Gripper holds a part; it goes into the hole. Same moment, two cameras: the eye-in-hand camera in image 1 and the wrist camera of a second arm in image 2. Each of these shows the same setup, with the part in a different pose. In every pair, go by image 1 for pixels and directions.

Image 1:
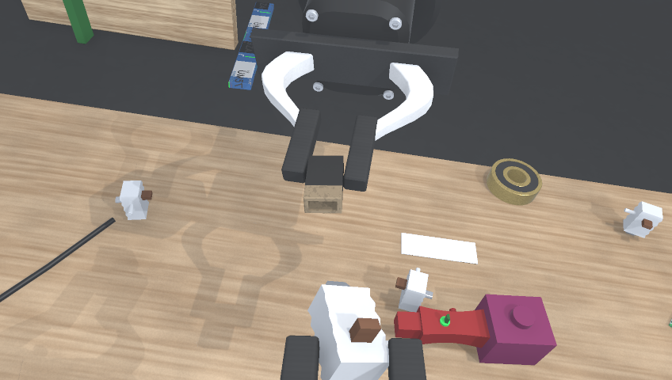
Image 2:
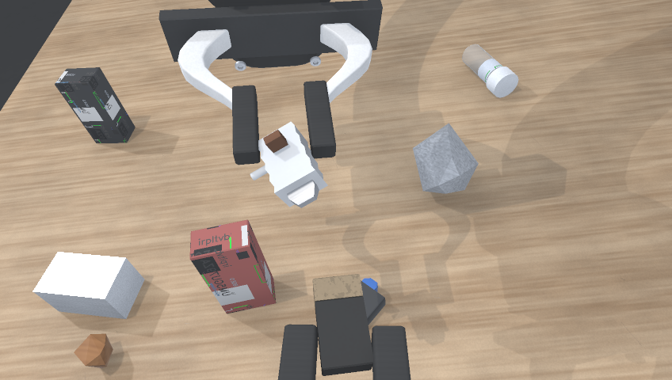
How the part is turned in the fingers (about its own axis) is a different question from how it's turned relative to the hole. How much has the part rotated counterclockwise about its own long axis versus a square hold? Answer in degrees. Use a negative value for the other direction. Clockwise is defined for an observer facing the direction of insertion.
-23

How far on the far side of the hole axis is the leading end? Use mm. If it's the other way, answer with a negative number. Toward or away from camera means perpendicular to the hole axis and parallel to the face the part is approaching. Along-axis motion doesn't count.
3.7
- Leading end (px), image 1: (334, 284)

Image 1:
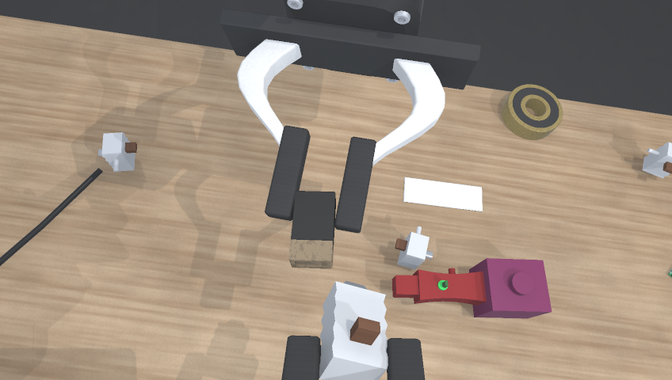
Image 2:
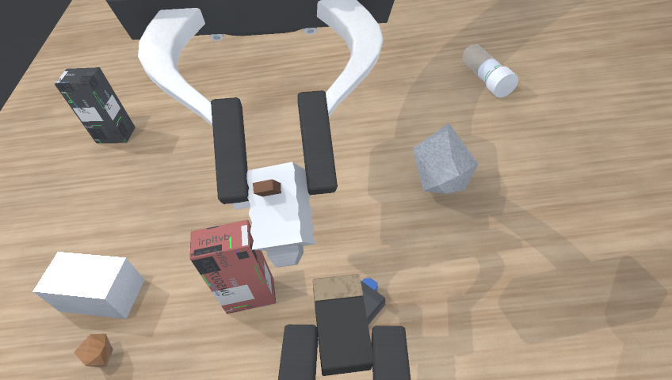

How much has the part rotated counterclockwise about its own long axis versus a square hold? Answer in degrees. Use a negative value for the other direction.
-20

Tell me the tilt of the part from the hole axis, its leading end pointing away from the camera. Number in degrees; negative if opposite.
22

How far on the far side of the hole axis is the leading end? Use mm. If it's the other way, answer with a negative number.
-0.7
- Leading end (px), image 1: (353, 285)

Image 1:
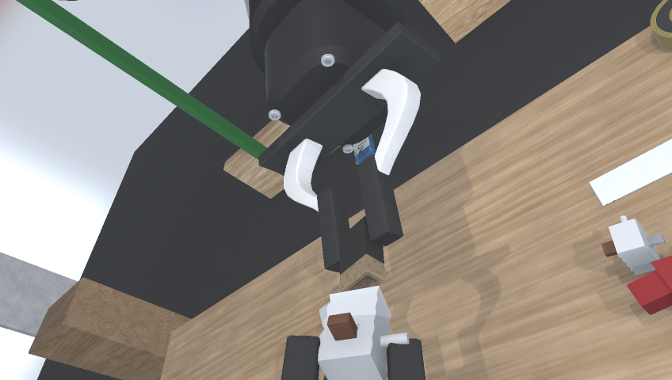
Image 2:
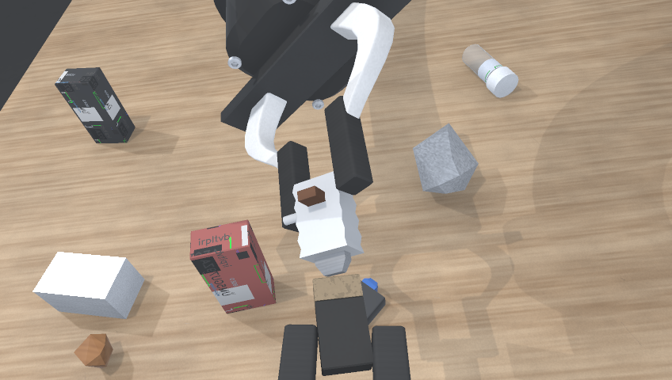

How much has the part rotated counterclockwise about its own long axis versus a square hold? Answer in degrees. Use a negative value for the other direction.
20

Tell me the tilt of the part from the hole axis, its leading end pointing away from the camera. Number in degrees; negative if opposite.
8

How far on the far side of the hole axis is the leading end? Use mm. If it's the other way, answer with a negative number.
0.1
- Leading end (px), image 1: (362, 291)
